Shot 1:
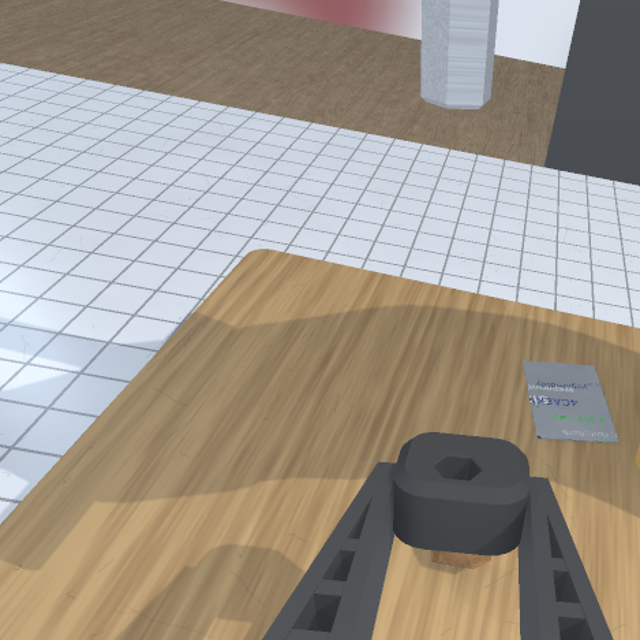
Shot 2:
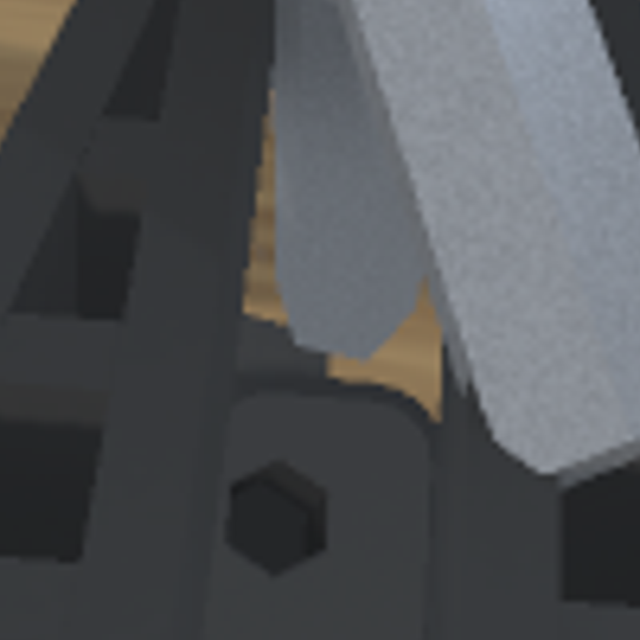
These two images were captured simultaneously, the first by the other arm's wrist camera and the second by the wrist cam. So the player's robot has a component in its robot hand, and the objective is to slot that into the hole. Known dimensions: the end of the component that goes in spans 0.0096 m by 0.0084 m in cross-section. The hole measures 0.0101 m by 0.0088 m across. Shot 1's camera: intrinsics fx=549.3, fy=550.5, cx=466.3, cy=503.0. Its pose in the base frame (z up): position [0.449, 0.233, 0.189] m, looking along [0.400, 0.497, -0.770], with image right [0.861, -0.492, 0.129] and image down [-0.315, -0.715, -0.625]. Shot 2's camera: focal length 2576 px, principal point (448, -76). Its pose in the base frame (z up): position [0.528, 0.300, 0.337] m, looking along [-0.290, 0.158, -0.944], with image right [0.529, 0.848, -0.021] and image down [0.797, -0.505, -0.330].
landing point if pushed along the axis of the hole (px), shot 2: (214, 460)
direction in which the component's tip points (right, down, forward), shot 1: [-0.07, 0.69, 0.72]

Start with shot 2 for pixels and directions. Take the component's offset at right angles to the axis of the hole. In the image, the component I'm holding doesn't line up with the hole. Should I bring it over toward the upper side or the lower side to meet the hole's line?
lower
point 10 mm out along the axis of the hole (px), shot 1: (461, 424)
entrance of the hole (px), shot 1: (457, 466)
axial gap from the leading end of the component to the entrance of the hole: 61.3 mm
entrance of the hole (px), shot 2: (278, 516)

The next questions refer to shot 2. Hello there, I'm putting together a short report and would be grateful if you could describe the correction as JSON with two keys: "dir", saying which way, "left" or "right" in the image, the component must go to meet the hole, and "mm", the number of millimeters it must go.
{"dir": "right", "mm": 5.9}

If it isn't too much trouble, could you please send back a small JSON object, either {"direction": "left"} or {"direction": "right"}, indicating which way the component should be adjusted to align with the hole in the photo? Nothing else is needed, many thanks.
{"direction": "right"}
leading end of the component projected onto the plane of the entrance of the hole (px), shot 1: (433, 480)
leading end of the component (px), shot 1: (455, 102)
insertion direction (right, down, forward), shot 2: [-0.23, 0.37, 0.90]

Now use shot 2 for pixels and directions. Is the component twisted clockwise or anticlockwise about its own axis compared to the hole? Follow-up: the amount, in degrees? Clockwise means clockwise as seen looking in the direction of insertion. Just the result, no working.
19.6 degrees anticlockwise
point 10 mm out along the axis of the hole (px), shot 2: (298, 497)
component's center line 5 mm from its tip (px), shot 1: (458, 54)

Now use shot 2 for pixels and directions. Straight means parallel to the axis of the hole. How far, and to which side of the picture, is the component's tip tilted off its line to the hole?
9.7° to the right
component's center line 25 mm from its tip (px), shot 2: (354, 188)
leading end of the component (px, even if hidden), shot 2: (345, 295)

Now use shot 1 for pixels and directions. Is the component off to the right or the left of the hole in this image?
The left

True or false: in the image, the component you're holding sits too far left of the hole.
True
